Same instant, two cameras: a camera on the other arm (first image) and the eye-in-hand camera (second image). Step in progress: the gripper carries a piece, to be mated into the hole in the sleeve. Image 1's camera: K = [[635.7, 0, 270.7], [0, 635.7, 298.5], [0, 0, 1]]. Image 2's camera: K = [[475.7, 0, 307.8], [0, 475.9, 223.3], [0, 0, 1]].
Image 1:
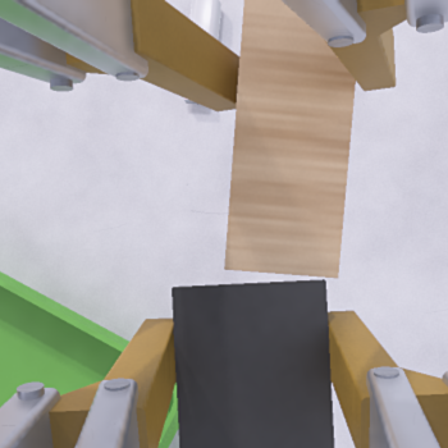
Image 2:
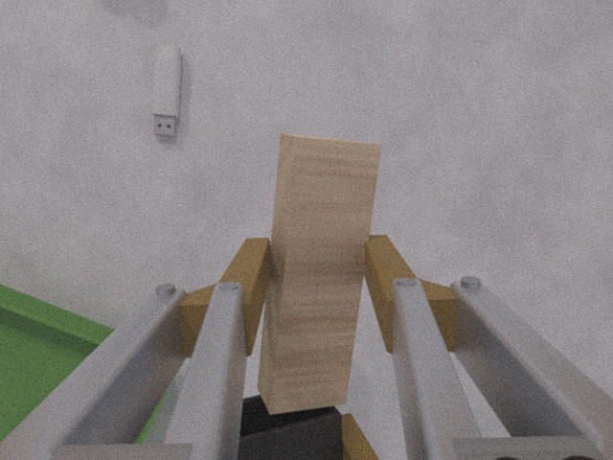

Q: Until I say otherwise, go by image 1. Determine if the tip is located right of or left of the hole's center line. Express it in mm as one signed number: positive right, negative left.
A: +8
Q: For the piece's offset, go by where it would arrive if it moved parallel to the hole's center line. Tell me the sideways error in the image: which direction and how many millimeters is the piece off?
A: Right, 8 mm
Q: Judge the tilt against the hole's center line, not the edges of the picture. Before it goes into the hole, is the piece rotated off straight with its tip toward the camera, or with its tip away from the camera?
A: It's rotated with its tip away from the camera.
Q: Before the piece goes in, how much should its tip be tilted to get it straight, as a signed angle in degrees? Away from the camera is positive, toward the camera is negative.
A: -5°
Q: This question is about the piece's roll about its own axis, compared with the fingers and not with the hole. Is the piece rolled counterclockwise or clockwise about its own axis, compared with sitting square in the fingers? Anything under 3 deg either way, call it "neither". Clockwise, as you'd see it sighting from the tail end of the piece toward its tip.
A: counterclockwise
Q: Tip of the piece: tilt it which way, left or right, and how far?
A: 7° to the right
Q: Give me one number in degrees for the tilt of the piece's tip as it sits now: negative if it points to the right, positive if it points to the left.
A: +7°
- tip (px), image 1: [279, 272]
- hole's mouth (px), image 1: [247, 284]
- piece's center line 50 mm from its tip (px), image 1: [295, 74]
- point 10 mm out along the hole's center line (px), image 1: [245, 245]
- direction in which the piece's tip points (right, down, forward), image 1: [-0.08, 0.99, 0.08]
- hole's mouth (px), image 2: [279, 408]
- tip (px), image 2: [300, 395]
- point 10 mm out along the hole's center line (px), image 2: [277, 382]
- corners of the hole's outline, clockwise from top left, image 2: [228, 405], [310, 384], [332, 411], [242, 436]
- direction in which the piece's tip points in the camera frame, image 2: [-0.11, 0.97, 0.22]
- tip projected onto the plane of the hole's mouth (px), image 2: [301, 402]
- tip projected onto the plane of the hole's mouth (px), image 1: [279, 282]
